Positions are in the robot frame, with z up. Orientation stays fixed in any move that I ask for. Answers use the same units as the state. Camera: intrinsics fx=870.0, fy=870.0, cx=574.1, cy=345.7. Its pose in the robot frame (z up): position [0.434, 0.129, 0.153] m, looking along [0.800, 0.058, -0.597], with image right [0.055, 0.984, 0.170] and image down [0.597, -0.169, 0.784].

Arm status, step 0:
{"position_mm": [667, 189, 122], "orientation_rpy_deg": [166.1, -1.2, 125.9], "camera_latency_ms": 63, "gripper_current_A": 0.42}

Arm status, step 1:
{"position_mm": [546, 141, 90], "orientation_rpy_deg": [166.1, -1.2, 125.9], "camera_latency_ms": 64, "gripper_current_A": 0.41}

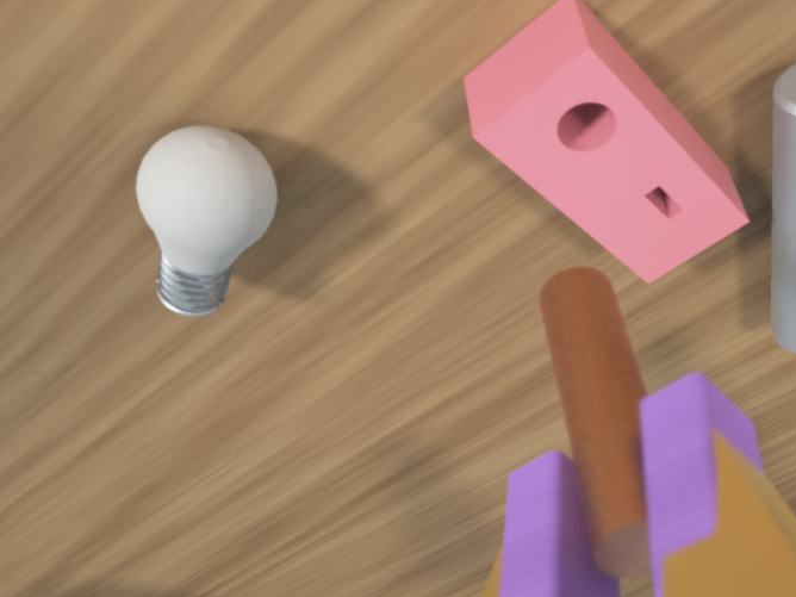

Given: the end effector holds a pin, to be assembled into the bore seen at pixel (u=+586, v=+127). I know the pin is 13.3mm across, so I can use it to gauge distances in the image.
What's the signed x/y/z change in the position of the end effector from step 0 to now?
[-121, -48, -32]

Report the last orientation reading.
[166.1, -1.2, 125.9]

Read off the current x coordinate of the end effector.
546
